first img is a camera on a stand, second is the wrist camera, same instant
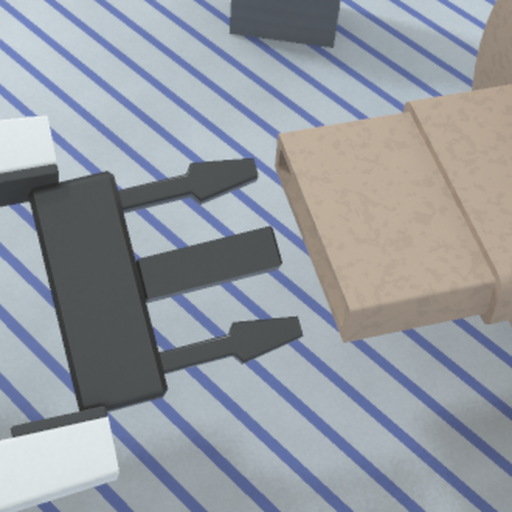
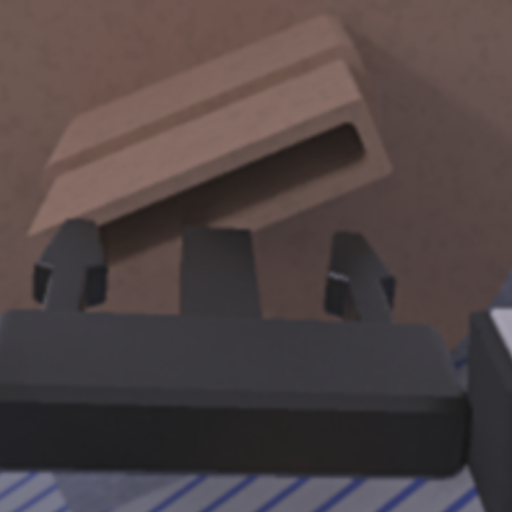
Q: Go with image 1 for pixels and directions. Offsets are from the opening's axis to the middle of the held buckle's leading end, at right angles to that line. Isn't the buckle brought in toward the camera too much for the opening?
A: No
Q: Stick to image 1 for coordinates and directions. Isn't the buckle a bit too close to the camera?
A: No
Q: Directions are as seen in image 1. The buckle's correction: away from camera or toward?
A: Toward the camera.
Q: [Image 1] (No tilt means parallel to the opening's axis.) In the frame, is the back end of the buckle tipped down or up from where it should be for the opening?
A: down
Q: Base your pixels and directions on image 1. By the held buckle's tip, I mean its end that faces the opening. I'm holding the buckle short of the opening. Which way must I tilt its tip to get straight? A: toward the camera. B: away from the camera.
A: B
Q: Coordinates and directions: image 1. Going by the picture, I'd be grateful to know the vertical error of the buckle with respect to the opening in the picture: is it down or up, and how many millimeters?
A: Down, 1.4 mm
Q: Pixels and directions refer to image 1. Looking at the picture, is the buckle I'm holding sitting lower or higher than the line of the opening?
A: lower
